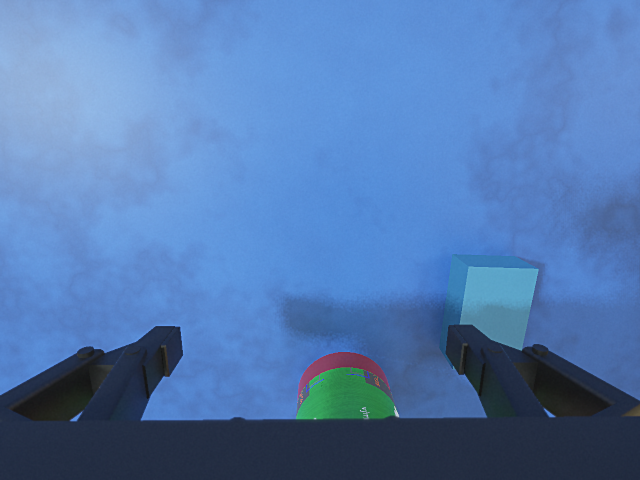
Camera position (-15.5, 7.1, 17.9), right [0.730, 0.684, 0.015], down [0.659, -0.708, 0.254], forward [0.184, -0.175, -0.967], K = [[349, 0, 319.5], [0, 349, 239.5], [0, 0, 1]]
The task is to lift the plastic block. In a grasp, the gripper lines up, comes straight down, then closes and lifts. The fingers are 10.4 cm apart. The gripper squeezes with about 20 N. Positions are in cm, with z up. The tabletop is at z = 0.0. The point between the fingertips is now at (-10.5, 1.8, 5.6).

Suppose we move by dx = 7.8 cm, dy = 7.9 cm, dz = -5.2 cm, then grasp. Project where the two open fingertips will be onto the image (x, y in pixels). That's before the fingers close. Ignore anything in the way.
(424, 281) and (615, 280)

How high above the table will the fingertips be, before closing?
0.5 cm

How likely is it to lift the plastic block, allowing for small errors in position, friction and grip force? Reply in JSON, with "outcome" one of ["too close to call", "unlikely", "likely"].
{"outcome": "likely"}
